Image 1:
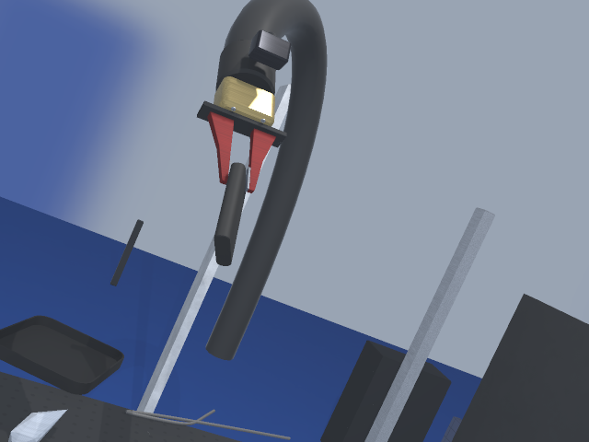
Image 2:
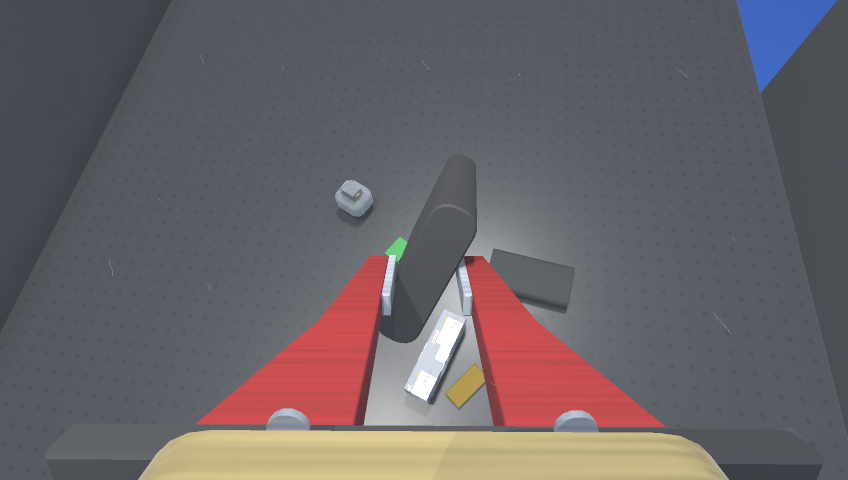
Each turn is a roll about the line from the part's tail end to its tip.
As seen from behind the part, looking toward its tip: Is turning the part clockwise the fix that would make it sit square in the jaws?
No
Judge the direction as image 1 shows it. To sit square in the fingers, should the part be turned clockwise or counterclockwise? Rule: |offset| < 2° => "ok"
Clockwise
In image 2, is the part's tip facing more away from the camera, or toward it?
Away
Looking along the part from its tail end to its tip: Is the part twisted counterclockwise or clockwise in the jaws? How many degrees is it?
25.6° clockwise
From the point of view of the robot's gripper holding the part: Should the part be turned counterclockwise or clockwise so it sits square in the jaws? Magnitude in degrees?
25.6° counterclockwise
